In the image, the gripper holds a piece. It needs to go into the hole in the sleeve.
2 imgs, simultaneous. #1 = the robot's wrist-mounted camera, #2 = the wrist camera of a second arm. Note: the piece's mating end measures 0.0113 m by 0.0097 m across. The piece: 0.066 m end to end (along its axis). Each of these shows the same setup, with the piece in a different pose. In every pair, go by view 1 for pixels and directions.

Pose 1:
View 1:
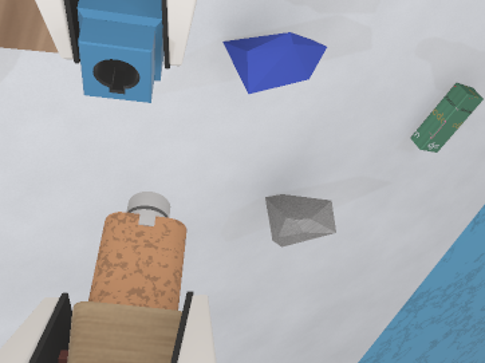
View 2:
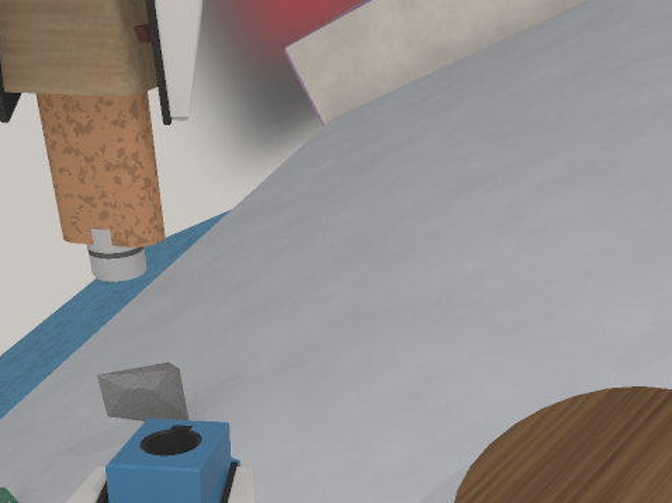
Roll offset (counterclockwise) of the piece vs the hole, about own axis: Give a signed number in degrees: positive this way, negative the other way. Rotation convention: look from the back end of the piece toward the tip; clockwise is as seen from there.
-3
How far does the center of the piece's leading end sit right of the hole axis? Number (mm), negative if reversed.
+12
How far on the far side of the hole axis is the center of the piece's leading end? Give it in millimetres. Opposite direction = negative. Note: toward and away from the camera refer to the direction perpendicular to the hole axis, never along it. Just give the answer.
+9
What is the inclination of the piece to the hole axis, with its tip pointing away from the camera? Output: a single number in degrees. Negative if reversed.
+9
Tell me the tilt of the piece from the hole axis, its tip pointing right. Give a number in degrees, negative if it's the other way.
+2
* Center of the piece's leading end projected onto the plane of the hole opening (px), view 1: [162, 106]
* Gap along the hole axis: 29 mm

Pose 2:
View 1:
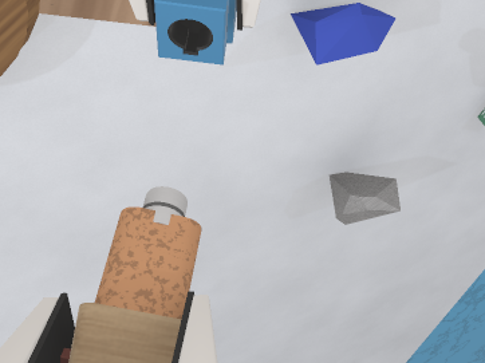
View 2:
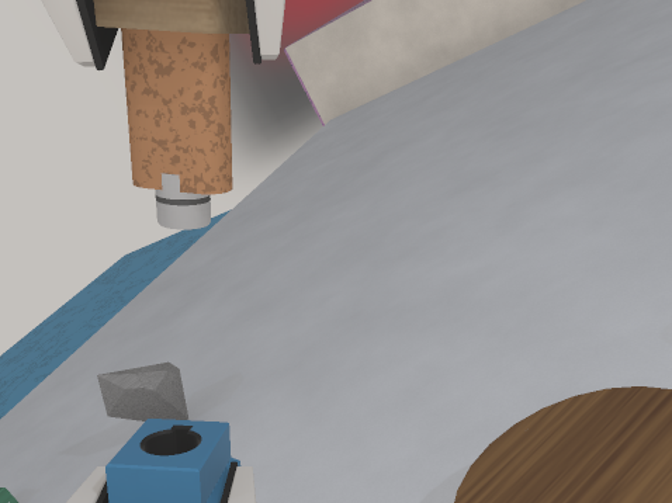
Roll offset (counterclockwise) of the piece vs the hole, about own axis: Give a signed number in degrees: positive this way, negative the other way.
-8
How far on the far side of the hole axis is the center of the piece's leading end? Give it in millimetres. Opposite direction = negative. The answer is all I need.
+14
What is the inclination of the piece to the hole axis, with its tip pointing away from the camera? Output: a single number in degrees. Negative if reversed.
+5
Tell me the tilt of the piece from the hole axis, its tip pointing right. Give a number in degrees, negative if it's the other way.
+3
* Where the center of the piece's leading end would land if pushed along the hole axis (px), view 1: [189, 72]
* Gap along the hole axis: 38 mm
